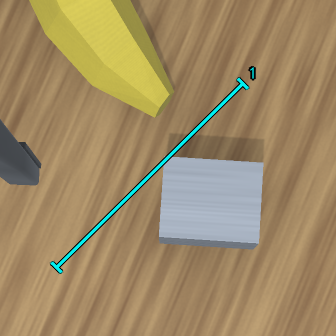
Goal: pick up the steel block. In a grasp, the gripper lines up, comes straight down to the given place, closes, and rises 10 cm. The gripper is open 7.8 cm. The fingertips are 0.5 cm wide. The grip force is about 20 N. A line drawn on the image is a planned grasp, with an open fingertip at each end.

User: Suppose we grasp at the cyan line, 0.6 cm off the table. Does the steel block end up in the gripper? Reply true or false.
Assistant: false
